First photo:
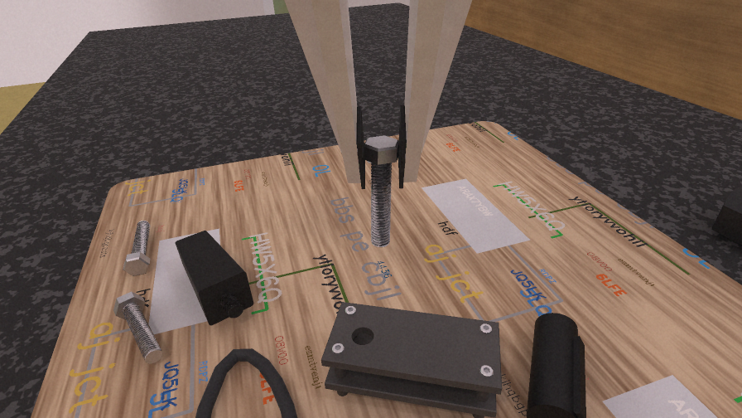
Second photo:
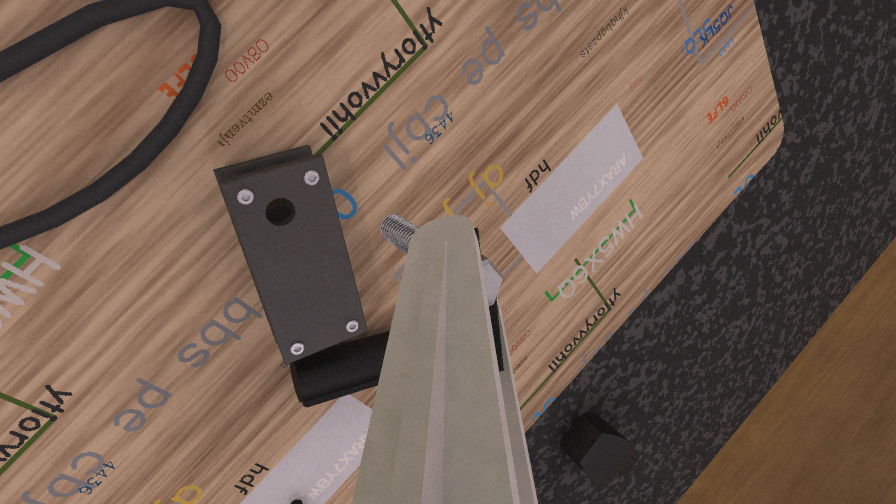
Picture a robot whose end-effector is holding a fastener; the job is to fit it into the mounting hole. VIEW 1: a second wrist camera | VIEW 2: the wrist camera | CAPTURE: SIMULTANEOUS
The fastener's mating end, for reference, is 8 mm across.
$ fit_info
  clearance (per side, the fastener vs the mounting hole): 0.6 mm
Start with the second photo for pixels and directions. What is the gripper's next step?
Swing the fastener's back end 3 degrees left, pivoting on its tip. Move the fastener 25.2 mm left and 0.6 mm down in the image. Then guide it straight in.
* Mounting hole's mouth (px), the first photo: (362, 336)
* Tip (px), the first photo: (380, 242)
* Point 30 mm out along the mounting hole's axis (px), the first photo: (359, 281)
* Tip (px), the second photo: (391, 226)
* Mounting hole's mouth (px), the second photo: (280, 212)
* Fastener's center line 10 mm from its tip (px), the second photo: (407, 237)
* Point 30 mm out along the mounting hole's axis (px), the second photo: (304, 244)
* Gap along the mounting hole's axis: 29.7 mm
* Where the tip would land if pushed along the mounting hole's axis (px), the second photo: (357, 198)
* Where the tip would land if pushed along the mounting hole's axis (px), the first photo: (381, 293)
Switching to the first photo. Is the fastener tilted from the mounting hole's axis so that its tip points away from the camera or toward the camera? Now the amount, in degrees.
Toward, 3 degrees
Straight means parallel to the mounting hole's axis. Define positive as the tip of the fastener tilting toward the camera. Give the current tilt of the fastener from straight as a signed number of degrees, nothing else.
3
